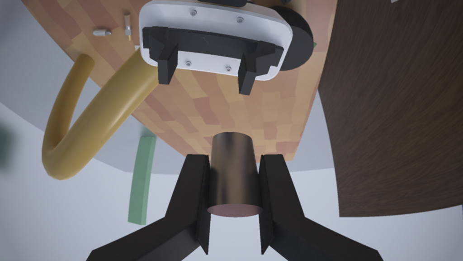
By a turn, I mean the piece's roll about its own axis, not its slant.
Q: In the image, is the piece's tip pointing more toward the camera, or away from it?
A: Away
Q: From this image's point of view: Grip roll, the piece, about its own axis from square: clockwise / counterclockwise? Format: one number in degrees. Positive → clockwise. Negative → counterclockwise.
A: 7
